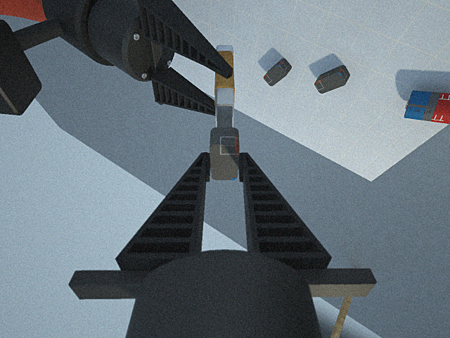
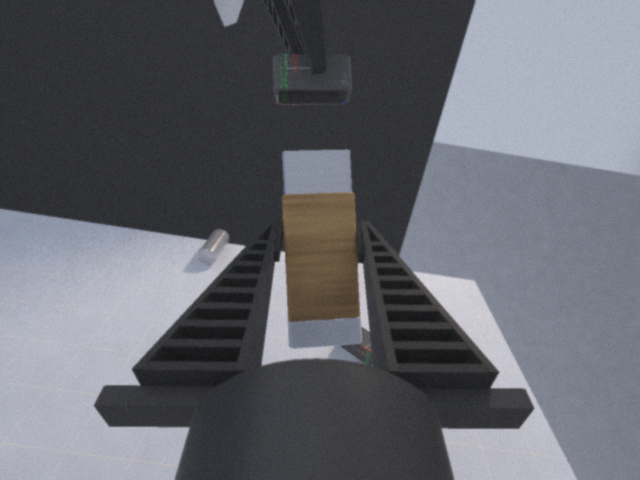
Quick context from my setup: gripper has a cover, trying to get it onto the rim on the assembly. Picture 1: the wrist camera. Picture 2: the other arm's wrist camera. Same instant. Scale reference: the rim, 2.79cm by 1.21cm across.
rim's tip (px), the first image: (224, 120)
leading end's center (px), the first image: (224, 146)
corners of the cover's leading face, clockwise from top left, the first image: (210, 126), (239, 126), (236, 163), (212, 163)
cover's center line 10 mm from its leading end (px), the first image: (224, 158)
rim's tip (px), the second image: (315, 154)
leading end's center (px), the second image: (312, 97)
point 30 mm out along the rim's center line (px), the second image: (312, 84)
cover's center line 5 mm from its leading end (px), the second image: (312, 85)
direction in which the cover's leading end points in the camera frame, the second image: [0.05, 1.00, -0.02]
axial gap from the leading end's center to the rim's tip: 24 mm
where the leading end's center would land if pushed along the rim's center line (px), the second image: (315, 154)
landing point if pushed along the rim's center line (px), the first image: (224, 120)
